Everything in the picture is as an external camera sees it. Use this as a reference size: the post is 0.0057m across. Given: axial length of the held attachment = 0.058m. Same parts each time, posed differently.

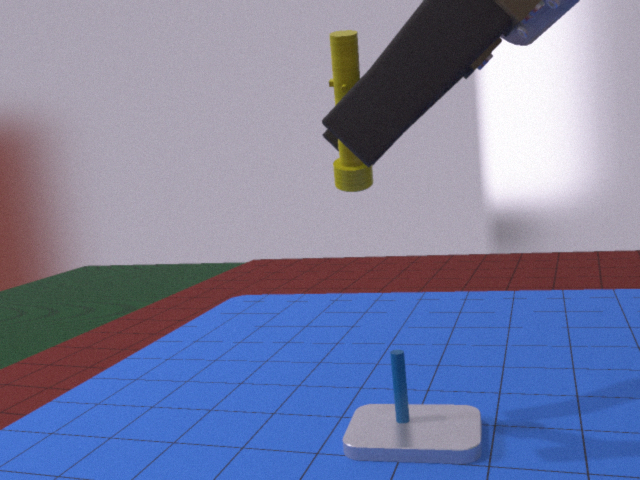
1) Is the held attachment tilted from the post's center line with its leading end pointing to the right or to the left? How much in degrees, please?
2 degrees left
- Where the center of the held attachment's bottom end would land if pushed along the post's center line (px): x=369, y=354
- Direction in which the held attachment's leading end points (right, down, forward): [0.09, 0.86, 0.51]
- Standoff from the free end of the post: 69.8 mm

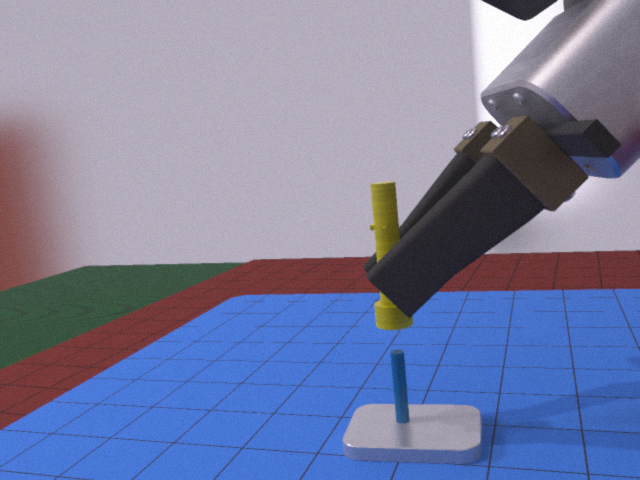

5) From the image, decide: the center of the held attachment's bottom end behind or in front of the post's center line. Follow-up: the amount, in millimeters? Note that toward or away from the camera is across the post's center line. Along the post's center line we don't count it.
0.0 mm

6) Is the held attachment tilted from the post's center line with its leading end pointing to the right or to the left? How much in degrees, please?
0 degrees
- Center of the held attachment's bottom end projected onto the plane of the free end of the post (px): x=397, y=351
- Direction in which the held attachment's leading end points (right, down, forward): [0.10, 0.98, 0.15]
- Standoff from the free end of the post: 11.5 mm

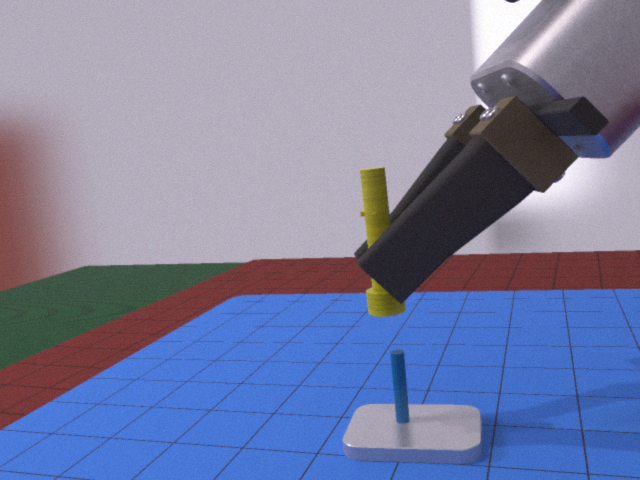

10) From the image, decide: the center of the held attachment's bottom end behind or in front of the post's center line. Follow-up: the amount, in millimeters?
0.9 mm in front

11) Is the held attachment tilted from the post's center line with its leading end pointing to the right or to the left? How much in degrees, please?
1 degree right
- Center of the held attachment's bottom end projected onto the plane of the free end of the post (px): x=390, y=353
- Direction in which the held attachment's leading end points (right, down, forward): [0.12, 0.98, 0.15]
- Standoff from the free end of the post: 17.5 mm

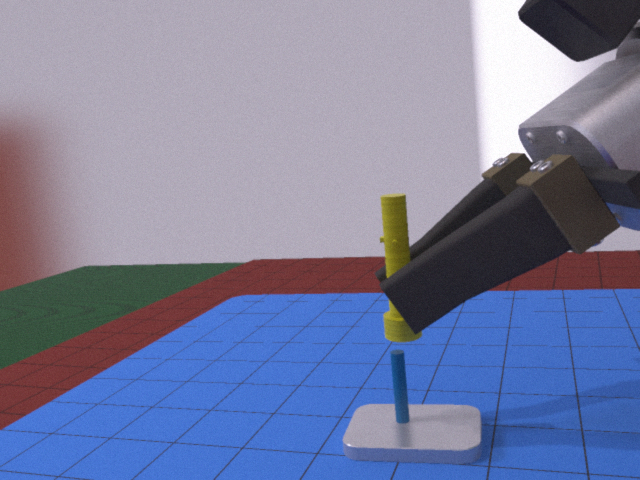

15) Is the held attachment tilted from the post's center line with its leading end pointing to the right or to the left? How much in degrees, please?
0 degrees
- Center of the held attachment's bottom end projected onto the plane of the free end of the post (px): x=404, y=351
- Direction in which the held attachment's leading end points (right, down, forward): [0.10, 0.97, 0.20]
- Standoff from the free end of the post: 6.6 mm

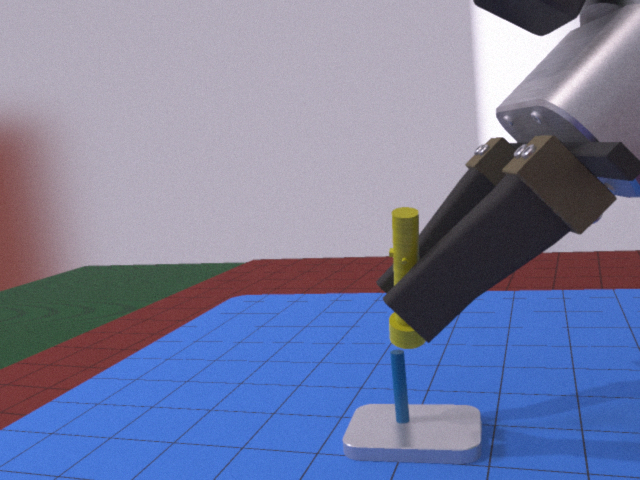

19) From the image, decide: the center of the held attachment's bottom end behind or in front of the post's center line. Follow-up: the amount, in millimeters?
2.3 mm behind

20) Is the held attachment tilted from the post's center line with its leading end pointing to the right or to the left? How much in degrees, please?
2 degrees left
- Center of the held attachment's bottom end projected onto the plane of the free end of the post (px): x=409, y=349
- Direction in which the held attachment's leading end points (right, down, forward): [0.09, 0.87, 0.49]
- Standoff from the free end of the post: 4.9 mm

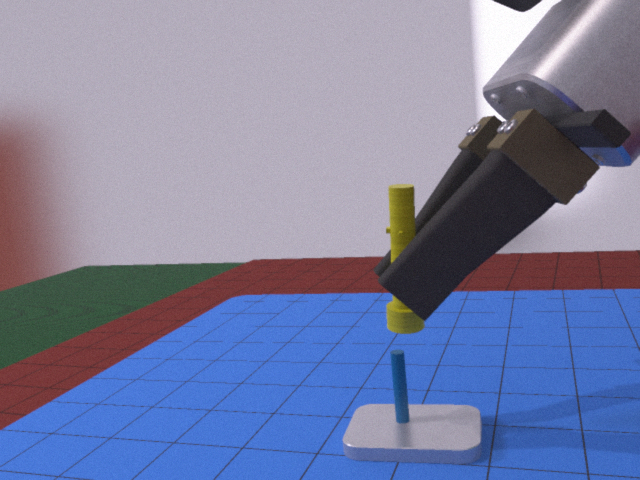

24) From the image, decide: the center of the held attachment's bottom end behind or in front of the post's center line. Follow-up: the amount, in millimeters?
0.4 mm in front

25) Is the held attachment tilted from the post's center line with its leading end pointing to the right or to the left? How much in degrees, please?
2 degrees left
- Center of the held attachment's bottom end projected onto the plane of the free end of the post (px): x=407, y=351
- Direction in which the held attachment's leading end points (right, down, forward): [0.07, 0.97, 0.25]
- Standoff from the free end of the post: 10.4 mm

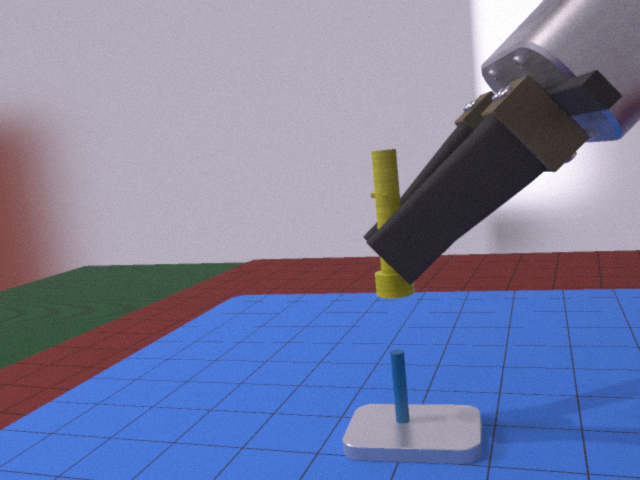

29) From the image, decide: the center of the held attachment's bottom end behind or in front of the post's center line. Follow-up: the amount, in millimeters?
0.2 mm behind

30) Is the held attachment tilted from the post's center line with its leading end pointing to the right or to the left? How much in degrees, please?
0 degrees
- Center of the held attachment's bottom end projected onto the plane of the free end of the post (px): x=400, y=351
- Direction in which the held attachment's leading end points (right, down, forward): [0.10, 0.99, 0.12]
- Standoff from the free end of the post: 24.0 mm

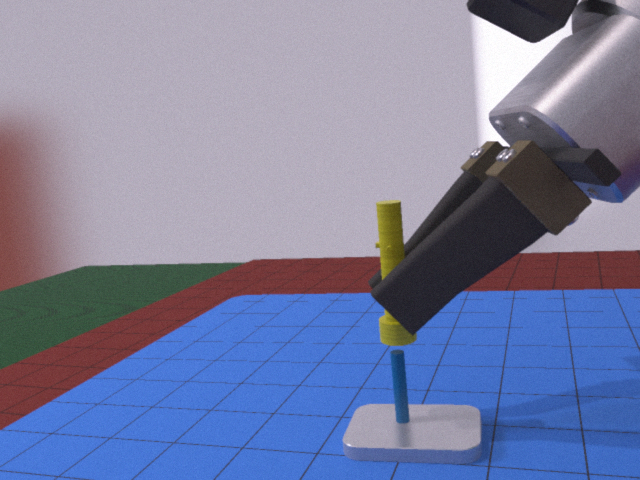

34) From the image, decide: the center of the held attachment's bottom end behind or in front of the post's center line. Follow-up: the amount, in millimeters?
4.4 mm behind

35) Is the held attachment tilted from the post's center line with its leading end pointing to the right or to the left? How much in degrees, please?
0 degrees
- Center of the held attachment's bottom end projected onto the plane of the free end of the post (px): x=399, y=348
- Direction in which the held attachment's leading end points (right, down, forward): [0.10, 0.98, 0.20]
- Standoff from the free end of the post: 3.7 mm
